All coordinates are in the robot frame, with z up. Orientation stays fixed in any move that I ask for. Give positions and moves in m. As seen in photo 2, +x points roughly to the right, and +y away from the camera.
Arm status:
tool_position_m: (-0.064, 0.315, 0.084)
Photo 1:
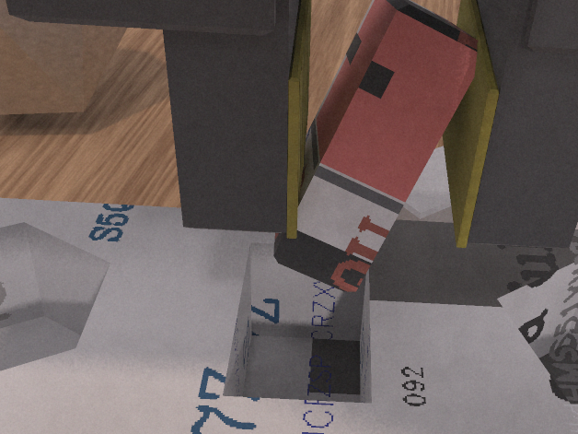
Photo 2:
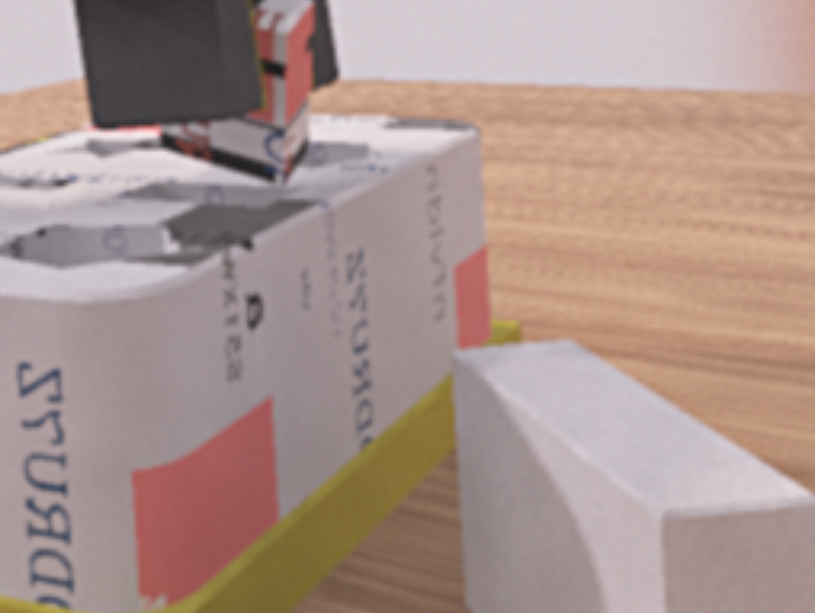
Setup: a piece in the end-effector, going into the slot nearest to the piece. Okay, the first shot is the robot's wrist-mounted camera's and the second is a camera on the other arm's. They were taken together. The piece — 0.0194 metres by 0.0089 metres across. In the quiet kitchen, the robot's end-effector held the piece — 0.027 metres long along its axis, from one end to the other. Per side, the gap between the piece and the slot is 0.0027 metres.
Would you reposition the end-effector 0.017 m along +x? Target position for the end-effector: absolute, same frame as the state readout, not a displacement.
(-0.047, 0.315, 0.084)
